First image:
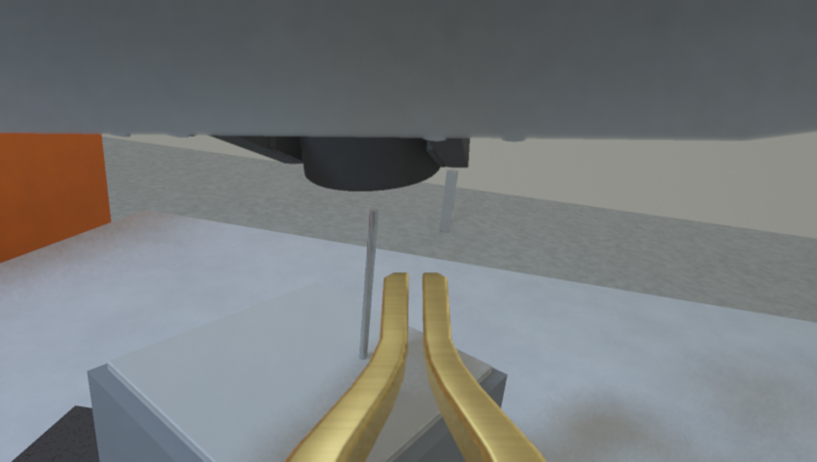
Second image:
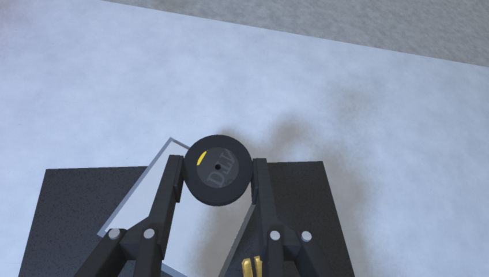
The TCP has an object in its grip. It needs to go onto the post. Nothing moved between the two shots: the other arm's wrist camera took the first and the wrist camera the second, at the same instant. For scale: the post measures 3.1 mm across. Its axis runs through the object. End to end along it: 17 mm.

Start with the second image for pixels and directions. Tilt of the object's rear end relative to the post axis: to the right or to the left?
left
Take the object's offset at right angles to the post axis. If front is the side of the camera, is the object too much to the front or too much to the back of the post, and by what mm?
Too much to the front, 5.5 mm.
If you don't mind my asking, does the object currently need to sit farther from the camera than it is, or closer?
farther
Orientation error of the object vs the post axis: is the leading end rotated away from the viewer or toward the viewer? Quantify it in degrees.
away, 8.2°
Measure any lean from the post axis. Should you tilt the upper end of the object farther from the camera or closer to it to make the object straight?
farther
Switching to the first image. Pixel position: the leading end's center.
(373, 169)
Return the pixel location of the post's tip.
(374, 209)
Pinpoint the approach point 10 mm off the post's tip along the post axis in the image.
(376, 181)
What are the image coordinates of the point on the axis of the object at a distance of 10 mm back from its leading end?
(371, 138)
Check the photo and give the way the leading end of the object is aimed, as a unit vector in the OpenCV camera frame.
[0.04, 0.91, 0.41]
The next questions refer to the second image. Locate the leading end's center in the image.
(218, 173)
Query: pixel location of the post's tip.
(215, 173)
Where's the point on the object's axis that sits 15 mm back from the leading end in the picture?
(218, 167)
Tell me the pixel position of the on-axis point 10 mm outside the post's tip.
(217, 168)
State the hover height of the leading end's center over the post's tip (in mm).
15.0 mm
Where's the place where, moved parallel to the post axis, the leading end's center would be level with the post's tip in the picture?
(215, 181)
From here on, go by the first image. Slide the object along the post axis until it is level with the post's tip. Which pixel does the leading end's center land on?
(370, 214)
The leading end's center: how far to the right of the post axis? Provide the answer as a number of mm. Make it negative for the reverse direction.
-1.3
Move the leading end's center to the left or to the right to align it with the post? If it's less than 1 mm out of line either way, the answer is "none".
right
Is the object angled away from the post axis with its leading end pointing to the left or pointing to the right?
right
